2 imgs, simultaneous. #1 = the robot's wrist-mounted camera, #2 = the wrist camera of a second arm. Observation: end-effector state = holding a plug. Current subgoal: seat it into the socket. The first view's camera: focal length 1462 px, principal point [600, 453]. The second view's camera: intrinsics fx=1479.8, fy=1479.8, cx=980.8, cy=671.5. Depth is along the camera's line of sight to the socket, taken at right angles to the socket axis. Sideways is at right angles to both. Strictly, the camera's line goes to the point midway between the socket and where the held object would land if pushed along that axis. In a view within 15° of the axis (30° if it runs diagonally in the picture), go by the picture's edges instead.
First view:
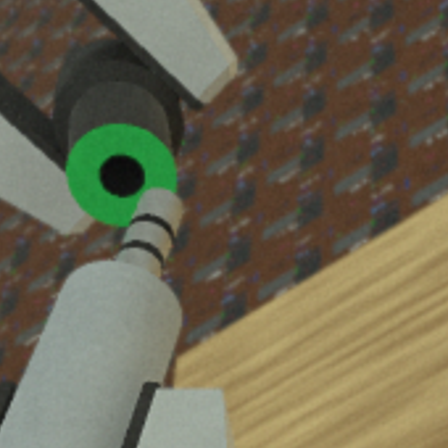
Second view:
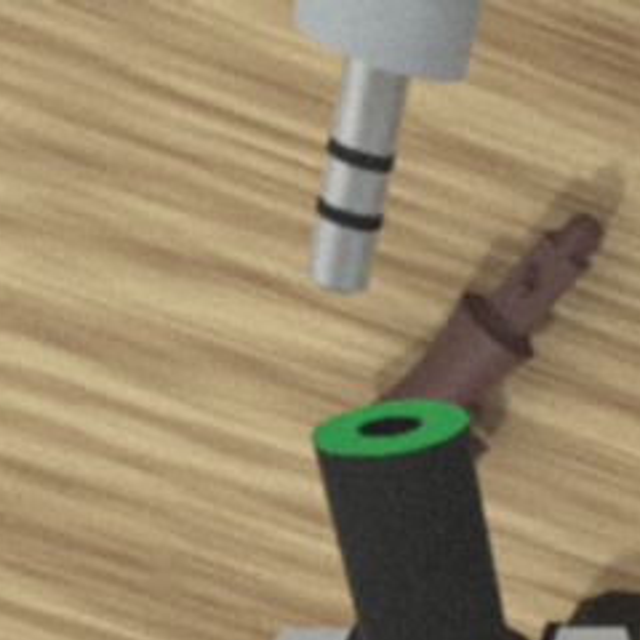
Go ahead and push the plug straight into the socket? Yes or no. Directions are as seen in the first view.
No. Swing the plug's rear end 15 deg to the right and 17 deg toward the viewer, pivoting on its tip. Move the plug 3.1 mm to the left. Then guide it straight in.
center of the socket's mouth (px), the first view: [122, 175]
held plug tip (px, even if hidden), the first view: [163, 202]
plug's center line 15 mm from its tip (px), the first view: [118, 317]
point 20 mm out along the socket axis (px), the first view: [126, 256]
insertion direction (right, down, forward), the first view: [-0.29, -0.46, 0.84]
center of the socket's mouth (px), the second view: [390, 427]
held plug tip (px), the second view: [335, 285]
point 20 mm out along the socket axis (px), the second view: [311, 71]
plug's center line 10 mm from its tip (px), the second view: [368, 119]
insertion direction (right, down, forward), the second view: [0.01, 0.86, 0.50]
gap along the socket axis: 7.9 mm
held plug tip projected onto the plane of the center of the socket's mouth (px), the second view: [365, 414]
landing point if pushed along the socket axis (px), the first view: [159, 173]
